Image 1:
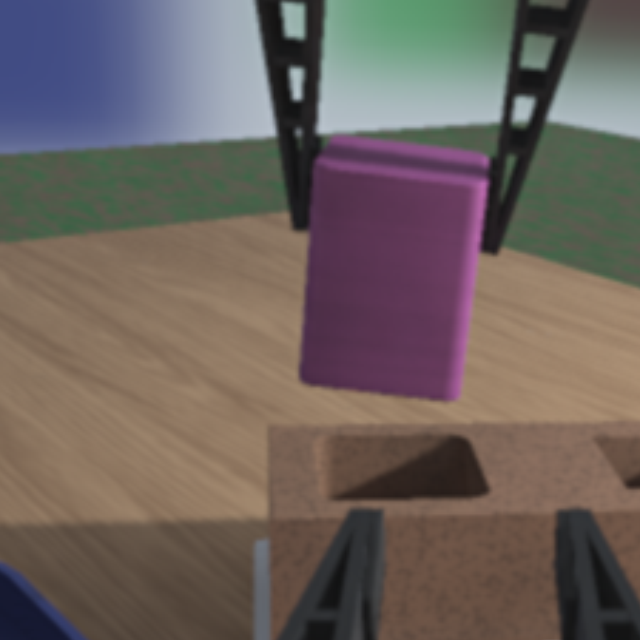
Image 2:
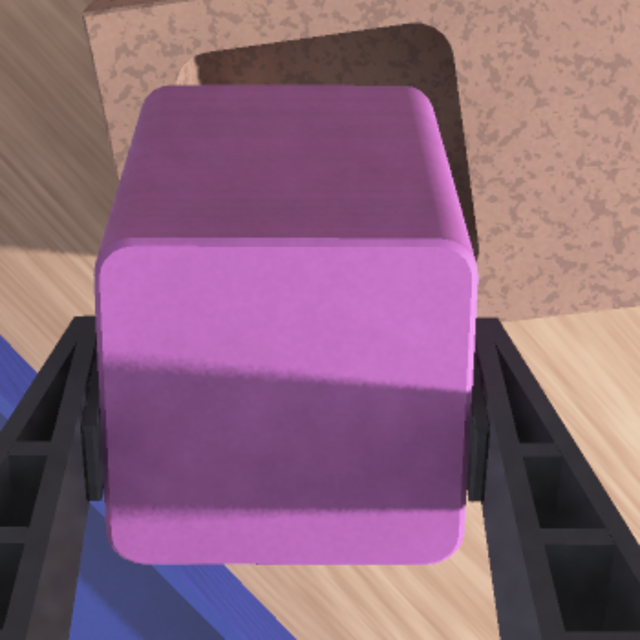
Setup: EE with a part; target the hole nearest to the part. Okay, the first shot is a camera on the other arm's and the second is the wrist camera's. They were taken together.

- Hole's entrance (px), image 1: (399,465)
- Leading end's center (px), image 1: (384,366)
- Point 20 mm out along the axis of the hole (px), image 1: (401,387)
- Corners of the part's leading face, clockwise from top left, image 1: (318,333), (460,350), (456,403), (298,384)
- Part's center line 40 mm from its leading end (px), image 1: (401,199)
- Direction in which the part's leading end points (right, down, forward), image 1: [-0.12, 0.92, 0.38]
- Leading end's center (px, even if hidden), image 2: (286,219)
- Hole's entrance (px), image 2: (329,170)
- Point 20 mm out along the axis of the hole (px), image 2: (322,219)
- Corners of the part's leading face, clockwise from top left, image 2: (145,88), (429,89), (419,343), (153,342)
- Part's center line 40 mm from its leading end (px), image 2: (285,366)
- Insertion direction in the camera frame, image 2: [0.07, -0.34, 0.94]
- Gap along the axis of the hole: 24.4 mm
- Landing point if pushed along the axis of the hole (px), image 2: (299,160)
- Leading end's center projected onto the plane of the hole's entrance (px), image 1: (381,462)
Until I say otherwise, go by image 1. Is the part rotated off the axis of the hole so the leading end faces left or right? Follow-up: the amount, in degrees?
Left, 4°
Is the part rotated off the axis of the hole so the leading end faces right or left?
Left
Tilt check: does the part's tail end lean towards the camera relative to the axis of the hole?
Yes
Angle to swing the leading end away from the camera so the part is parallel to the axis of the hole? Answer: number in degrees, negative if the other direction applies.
-2
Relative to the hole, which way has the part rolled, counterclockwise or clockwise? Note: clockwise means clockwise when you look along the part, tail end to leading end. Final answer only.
Clockwise
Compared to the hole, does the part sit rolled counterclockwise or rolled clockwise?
Clockwise
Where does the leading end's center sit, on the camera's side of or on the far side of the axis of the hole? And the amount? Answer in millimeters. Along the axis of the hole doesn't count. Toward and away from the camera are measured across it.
Far side, 1.7 mm
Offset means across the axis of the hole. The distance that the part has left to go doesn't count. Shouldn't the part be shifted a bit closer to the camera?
Yes
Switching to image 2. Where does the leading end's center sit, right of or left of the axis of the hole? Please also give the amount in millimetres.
Left, 4.5 mm
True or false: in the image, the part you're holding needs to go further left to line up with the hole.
False
